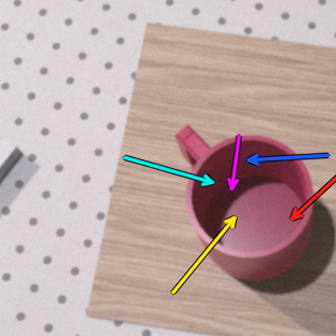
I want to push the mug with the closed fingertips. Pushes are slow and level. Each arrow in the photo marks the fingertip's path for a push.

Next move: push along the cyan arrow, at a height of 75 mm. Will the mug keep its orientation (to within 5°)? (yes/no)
yes
